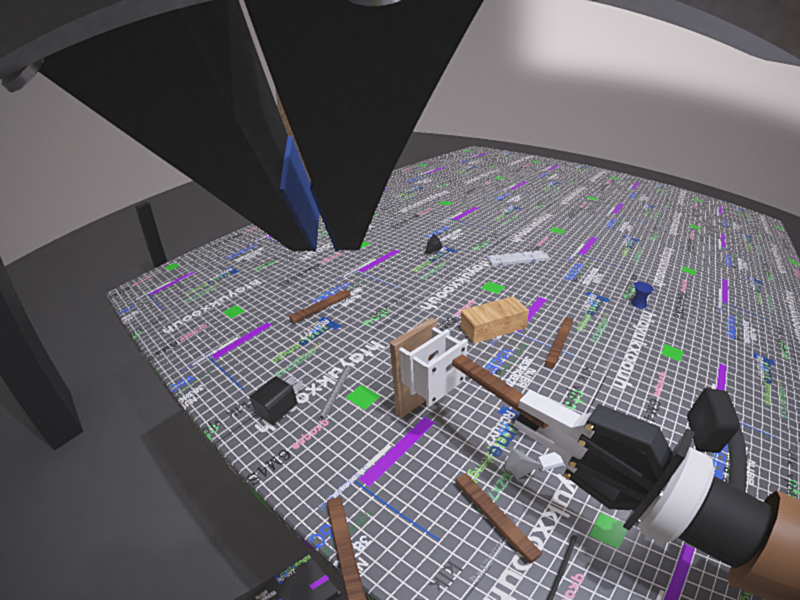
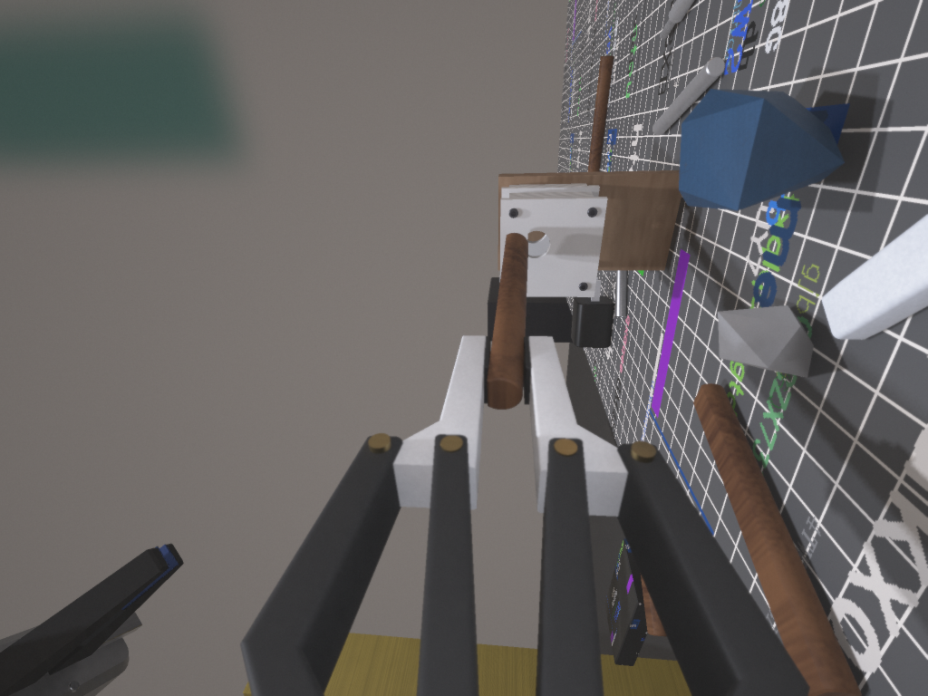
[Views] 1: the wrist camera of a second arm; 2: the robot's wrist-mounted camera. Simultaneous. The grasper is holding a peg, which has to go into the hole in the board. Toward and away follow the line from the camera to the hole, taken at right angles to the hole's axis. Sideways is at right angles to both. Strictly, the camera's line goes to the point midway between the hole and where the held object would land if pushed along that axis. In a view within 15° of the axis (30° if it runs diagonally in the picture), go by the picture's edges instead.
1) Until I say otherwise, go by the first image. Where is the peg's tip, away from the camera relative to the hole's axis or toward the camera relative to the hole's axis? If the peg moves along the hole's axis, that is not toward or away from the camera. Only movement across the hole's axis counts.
Toward

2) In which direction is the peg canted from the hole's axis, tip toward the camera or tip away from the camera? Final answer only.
Away

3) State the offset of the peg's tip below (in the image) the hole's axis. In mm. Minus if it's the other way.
-7.3

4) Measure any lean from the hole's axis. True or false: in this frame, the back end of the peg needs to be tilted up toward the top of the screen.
True

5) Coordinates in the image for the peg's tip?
(457, 359)

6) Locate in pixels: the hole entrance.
(450, 366)

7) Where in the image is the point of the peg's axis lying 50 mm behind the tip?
(504, 391)

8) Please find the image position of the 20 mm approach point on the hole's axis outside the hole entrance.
(469, 378)

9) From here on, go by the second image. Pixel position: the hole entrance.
(535, 244)

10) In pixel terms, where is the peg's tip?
(514, 245)

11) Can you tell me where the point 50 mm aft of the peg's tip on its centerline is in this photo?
(508, 311)

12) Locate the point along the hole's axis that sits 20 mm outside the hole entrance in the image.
(538, 262)

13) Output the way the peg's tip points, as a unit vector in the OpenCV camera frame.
[0.13, -0.63, 0.77]

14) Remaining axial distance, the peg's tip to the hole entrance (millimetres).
5.0 mm

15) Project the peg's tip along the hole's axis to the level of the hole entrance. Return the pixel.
(514, 241)

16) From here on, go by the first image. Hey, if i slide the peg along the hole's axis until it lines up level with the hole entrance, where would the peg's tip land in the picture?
(452, 356)
